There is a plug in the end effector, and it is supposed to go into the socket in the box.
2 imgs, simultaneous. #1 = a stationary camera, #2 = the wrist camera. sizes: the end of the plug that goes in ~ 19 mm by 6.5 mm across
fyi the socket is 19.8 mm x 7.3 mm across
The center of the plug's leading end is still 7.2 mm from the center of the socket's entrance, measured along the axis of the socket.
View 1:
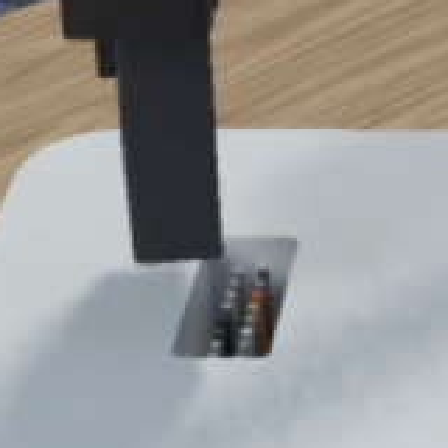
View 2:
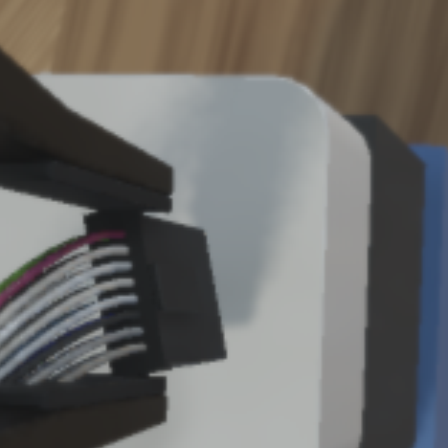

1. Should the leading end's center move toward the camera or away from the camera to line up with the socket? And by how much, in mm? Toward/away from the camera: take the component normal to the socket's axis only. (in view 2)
Away, 4.5 mm
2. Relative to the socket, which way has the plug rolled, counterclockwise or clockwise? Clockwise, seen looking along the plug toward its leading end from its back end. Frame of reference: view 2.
Counterclockwise
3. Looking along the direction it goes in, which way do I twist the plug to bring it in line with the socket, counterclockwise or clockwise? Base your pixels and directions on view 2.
Twist it 12° clockwise.
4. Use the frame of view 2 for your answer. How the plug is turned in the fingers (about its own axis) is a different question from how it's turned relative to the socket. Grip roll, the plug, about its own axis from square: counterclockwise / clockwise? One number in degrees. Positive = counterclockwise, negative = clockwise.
12
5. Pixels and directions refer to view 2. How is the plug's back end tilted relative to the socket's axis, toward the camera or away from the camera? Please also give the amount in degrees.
0°
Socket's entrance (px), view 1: x=237, y=294
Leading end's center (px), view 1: x=171, y=207
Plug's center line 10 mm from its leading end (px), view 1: x=162, y=83
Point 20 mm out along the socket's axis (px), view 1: x=222, y=49
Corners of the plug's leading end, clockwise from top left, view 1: x=122, y=158, x=205, y=151, x=224, y=260, x=134, y=267
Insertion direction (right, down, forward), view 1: [0.05, 0.90, 0.43]
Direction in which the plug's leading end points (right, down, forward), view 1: [0.05, 0.90, 0.43]
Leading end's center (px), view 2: x=195, y=297
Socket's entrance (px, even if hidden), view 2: x=182, y=297
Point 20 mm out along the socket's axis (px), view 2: x=130, y=293
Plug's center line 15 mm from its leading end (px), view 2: x=157, y=294
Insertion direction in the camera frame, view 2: [0.13, -0.04, 0.99]
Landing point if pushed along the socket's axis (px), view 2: x=211, y=298
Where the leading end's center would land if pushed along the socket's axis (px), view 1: x=177, y=293
